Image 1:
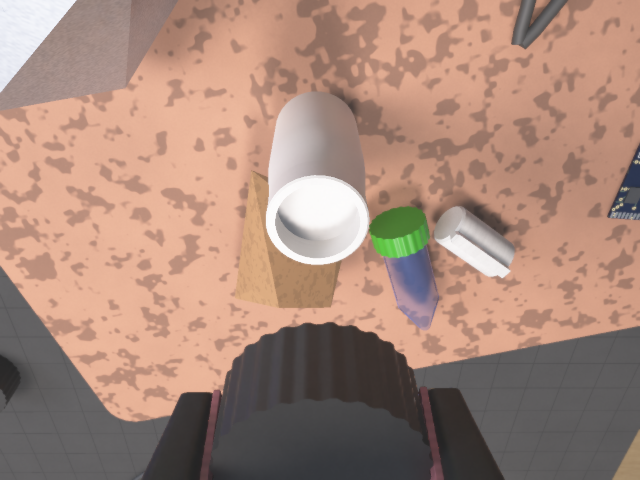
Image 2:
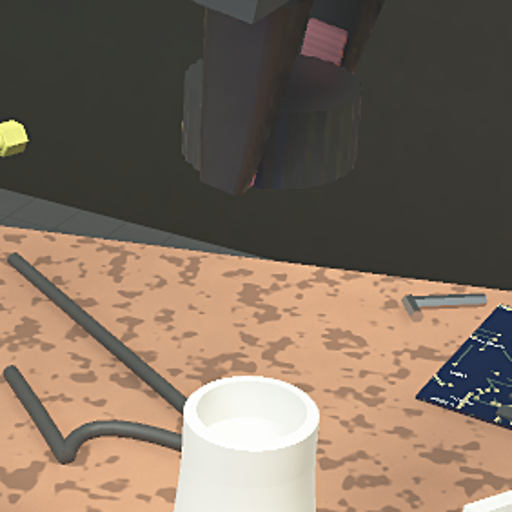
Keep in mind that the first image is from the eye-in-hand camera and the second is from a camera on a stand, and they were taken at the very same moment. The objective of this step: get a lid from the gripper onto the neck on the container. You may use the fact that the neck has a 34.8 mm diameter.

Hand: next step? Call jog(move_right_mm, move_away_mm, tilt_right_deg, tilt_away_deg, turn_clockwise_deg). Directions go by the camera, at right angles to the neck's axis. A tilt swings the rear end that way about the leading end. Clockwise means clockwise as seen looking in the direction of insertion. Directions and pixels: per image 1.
jog(0.0, -0.1, 0, 0, 0)
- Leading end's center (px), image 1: (320, 394)
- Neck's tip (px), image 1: (317, 223)
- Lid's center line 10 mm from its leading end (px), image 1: (320, 433)
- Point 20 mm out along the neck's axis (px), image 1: (318, 257)
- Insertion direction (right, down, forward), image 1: [-0.01, -0.54, 0.84]
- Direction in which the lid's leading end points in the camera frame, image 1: [-0.01, -0.54, 0.84]
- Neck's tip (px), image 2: (252, 410)
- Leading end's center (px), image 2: (269, 153)
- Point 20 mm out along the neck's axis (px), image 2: (256, 342)
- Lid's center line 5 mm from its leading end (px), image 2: (270, 133)
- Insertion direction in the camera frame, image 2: [-0.10, 0.90, 0.43]
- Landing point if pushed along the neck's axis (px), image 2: (252, 410)
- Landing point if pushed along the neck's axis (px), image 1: (317, 223)
